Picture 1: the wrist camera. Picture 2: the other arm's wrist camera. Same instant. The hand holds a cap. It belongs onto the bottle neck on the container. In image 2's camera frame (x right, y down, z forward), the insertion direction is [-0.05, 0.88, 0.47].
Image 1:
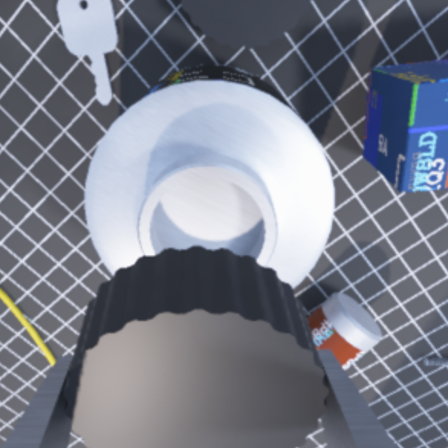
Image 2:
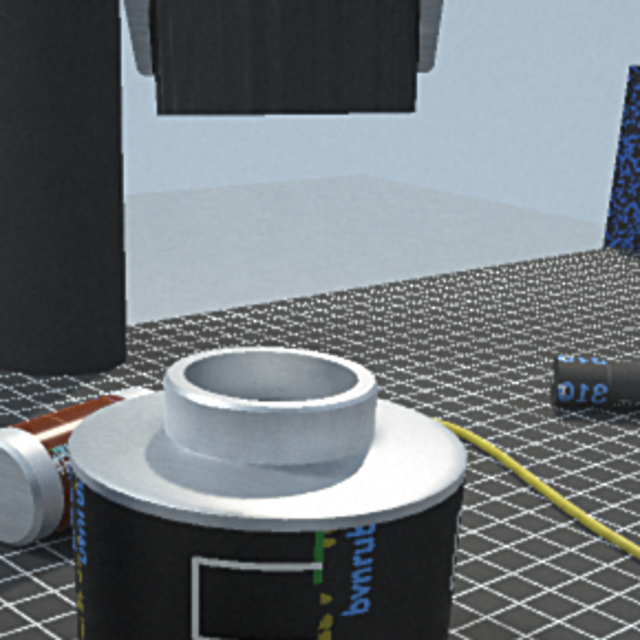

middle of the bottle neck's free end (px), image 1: [207, 234]
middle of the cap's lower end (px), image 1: [195, 341]
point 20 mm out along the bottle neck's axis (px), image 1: [205, 258]
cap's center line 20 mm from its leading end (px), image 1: [196, 399]
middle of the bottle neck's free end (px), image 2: [271, 375]
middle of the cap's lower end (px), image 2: [286, 114]
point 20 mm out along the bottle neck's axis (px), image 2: [274, 293]
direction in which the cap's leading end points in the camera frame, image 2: [0.01, 0.92, 0.38]
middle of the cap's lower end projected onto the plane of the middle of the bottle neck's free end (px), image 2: [278, 369]
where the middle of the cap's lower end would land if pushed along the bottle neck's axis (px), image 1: [202, 246]
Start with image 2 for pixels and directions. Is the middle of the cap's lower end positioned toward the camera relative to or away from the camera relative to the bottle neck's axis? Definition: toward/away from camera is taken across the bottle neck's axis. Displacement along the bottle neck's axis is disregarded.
away
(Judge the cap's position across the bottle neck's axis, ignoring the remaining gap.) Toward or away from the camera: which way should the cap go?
Toward the camera
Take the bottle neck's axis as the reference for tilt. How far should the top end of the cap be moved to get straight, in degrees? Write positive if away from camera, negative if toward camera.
-6°
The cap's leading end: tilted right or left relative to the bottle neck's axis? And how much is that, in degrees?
right, 3°
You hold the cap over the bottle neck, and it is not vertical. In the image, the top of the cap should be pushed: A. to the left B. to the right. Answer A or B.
B
